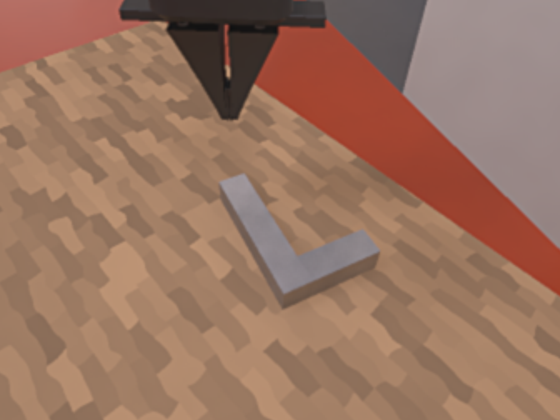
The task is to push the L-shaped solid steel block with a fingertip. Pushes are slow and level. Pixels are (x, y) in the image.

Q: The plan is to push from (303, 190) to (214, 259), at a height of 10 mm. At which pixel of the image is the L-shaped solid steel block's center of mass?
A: (286, 244)

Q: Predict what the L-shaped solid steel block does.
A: It slides, and turns counterclockwise by about 55° (seen from above).
